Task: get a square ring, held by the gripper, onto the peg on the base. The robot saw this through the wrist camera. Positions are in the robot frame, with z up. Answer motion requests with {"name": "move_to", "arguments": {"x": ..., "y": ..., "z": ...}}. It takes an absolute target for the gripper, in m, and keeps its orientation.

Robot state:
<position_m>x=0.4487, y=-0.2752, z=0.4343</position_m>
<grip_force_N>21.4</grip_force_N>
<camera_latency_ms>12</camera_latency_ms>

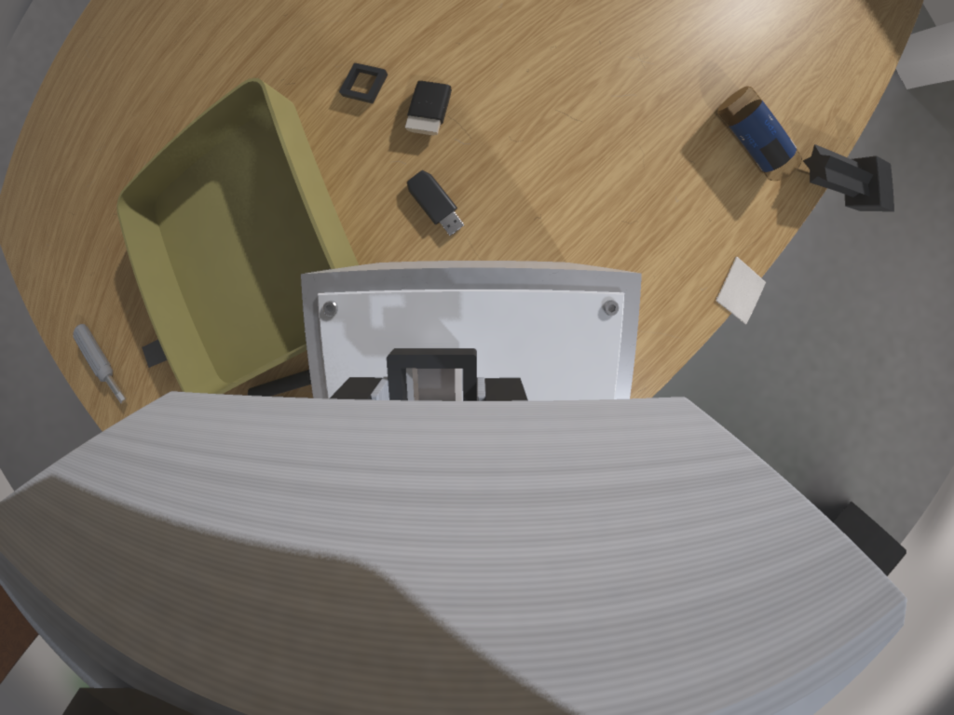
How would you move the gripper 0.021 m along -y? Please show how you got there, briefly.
Now at x=0.4487, y=-0.2752, z=0.4343
Move by x=0.0000, y=-0.0210, z=0.0000
x: 0.4487 + 0.0000 = 0.4487
y: -0.2752 - 0.0210 = -0.2962
z: 0.4343 + 0.0000 = 0.4343
So: {"name": "move_to", "arguments": {"x": 0.4487, "y": -0.2962, "z": 0.4343}}
